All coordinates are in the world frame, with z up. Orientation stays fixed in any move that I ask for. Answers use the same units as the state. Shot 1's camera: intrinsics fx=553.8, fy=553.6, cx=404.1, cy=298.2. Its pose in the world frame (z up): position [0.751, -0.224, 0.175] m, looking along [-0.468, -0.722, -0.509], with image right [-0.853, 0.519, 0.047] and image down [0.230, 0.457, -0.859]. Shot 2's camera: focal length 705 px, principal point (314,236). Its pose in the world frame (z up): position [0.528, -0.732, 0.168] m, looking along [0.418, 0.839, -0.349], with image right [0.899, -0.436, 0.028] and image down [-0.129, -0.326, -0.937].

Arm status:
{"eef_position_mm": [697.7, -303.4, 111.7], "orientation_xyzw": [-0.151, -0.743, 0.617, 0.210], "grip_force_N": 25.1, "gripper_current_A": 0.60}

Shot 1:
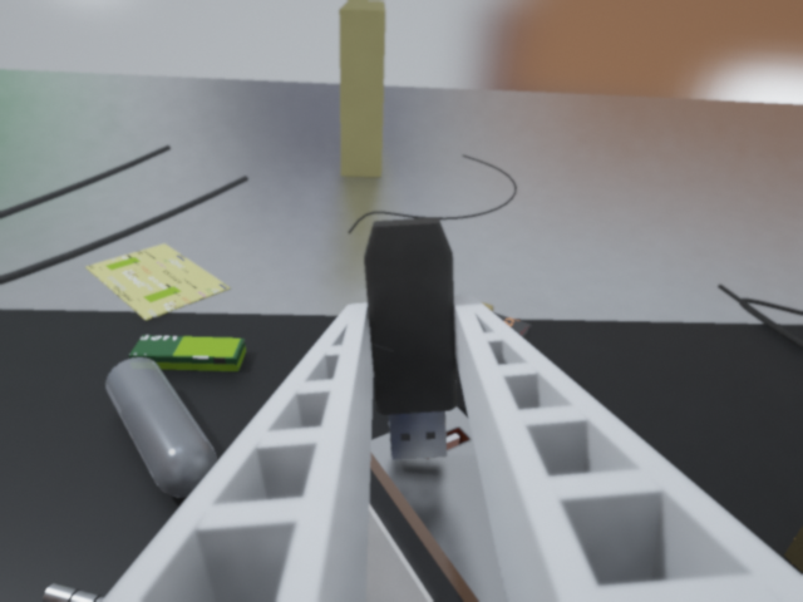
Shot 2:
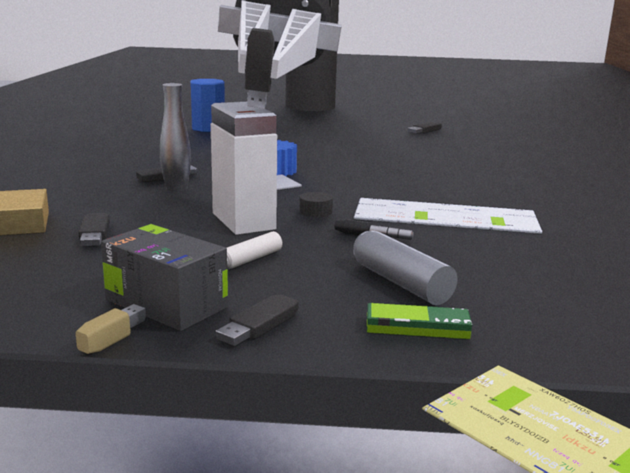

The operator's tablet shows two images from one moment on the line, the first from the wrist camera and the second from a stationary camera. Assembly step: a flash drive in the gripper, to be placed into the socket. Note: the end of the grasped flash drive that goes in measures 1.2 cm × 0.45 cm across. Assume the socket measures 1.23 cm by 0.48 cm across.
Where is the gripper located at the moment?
[697.7, -303.4, 111.7]

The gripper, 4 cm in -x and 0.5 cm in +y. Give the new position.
[657.7, -298.4, 111.7]
